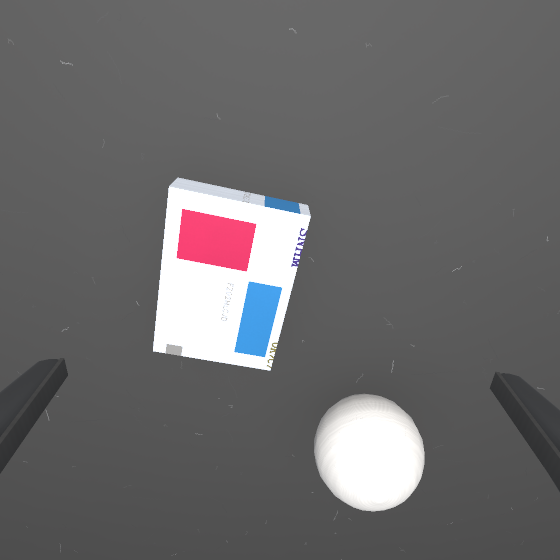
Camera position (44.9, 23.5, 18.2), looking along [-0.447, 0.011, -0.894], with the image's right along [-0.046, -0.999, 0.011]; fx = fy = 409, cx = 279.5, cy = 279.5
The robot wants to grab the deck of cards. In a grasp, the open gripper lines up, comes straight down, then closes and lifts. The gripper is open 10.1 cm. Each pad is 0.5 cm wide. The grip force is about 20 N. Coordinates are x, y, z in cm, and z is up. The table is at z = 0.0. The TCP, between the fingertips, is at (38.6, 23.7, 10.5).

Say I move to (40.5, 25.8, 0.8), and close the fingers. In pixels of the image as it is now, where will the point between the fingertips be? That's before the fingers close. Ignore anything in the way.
(228, 193)

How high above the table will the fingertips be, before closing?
0.8 cm

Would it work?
No

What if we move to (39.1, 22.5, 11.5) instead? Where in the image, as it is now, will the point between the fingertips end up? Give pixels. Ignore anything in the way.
(337, 384)
